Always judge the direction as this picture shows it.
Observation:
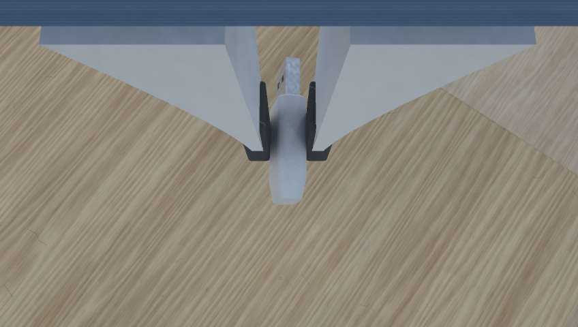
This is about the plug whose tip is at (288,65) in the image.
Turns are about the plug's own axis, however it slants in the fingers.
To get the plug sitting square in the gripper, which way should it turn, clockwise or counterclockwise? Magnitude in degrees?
14° counterclockwise

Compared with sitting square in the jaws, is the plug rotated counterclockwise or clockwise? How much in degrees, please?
14° clockwise
